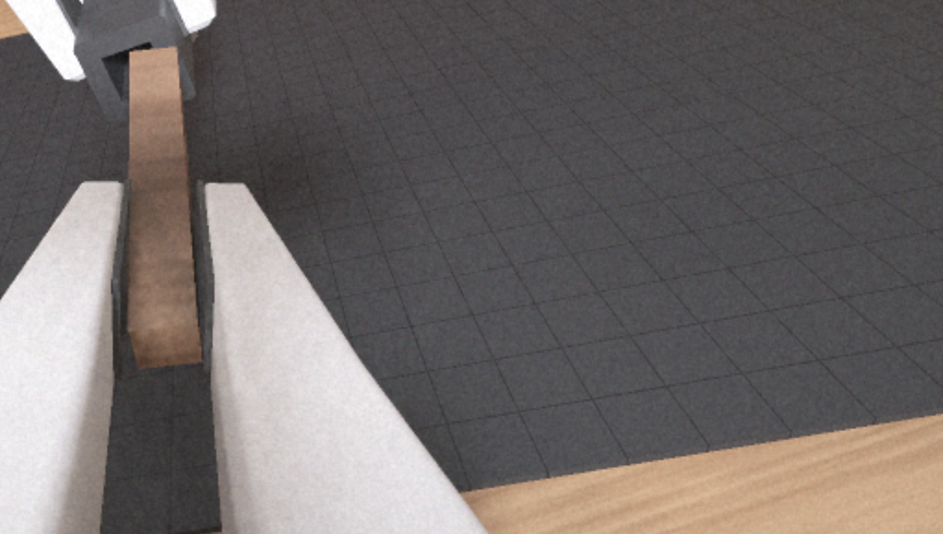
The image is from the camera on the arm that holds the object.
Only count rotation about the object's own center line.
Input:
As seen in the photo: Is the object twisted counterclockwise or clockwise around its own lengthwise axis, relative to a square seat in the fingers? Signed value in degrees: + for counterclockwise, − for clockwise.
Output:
7.5
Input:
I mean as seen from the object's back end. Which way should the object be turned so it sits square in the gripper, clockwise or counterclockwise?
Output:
clockwise
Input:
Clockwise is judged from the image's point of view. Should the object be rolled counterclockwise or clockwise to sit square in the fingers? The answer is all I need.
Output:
clockwise
